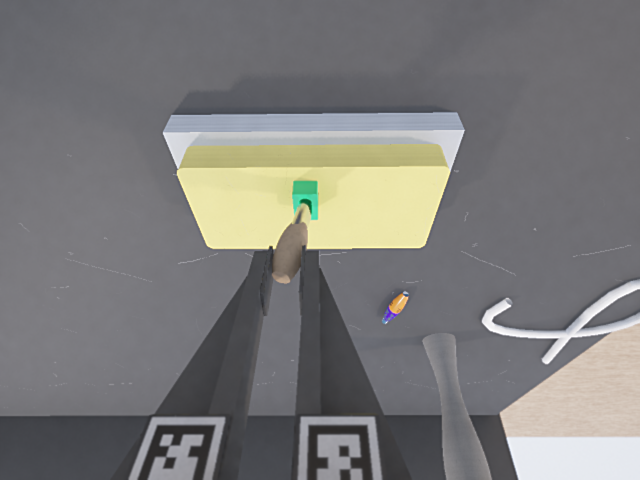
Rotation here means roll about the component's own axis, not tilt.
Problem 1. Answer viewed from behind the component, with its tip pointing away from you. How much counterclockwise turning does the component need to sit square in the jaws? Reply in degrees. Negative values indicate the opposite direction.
-11
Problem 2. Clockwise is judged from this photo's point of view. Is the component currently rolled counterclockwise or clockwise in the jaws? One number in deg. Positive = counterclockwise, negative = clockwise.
11
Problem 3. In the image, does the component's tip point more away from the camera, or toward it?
Away
